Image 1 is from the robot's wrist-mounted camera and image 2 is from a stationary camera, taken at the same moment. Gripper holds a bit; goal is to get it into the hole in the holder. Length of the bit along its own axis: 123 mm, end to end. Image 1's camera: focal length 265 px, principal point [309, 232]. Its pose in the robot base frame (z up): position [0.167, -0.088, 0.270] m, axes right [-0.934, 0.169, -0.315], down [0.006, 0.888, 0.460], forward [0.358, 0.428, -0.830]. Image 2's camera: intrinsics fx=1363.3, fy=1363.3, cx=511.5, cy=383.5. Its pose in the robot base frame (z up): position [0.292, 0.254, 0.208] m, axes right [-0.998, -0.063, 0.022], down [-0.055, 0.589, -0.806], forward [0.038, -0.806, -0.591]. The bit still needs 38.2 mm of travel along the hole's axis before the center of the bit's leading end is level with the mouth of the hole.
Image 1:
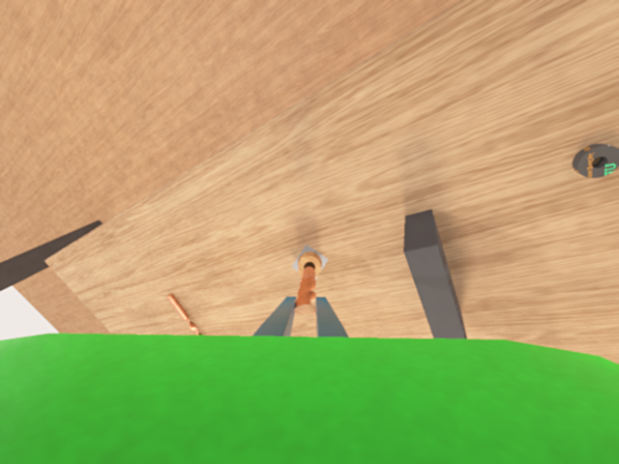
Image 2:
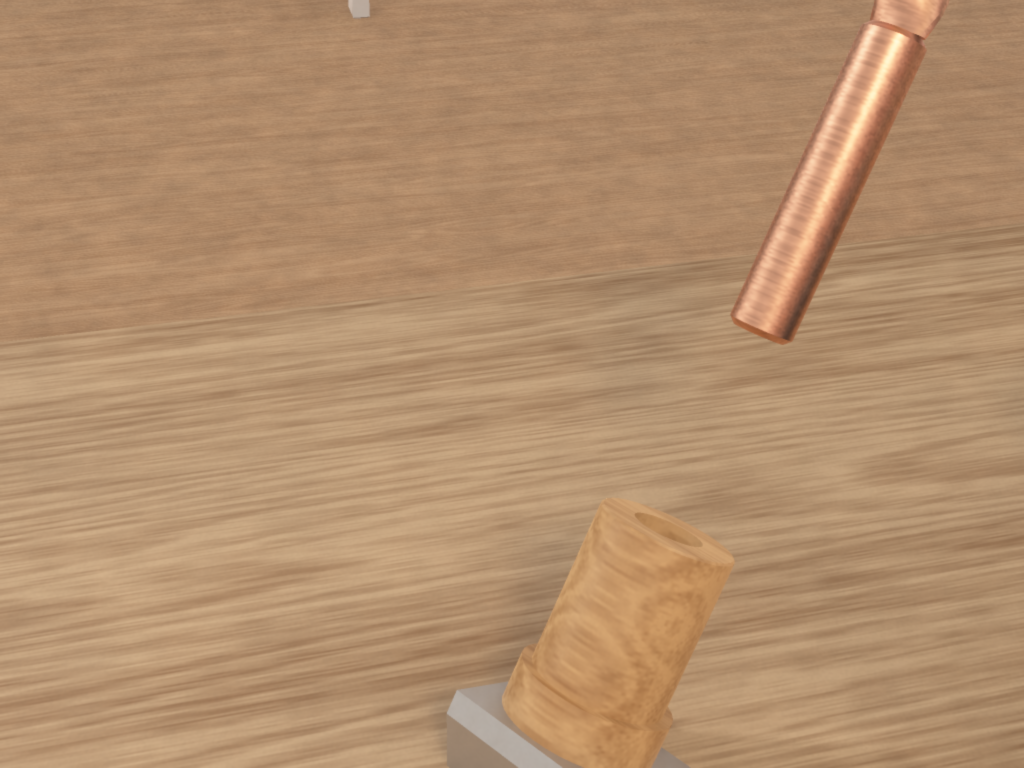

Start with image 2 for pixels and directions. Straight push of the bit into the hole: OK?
Yes. It's lined up and straight, so guide it straight in.

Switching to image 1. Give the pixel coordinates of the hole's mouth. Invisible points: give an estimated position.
[309, 267]

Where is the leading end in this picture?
[309, 272]

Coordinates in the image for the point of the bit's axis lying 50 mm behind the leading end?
[308, 282]

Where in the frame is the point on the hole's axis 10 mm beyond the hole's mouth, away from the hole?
[309, 268]

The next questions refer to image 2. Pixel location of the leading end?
[758, 334]

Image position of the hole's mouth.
[668, 529]

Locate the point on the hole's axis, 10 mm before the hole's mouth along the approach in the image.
[691, 479]

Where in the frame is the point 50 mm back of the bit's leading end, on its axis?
[882, 62]

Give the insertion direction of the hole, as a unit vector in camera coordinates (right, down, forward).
[-0.39, 0.91, 0.16]

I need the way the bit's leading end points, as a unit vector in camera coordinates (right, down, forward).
[-0.39, 0.91, 0.16]

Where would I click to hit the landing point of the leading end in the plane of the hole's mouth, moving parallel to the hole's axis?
[668, 529]

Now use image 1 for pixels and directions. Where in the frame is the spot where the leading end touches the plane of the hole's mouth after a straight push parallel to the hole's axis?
[309, 267]
